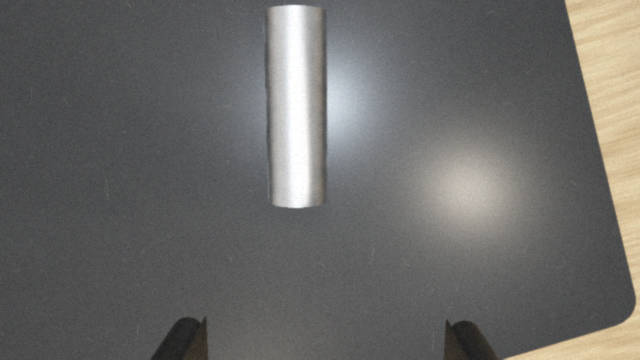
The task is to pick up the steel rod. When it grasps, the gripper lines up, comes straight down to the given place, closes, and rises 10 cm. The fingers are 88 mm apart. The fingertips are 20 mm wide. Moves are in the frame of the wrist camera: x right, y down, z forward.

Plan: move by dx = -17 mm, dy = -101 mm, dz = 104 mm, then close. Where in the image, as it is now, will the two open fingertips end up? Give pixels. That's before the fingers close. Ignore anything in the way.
(222, 112) and (367, 112)

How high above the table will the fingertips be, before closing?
2 mm

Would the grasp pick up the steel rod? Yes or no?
Yes

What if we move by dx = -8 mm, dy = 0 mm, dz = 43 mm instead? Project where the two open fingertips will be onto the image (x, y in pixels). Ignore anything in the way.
(214, 308) and (401, 310)

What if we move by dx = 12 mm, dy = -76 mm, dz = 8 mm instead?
(243, 139) and (469, 141)
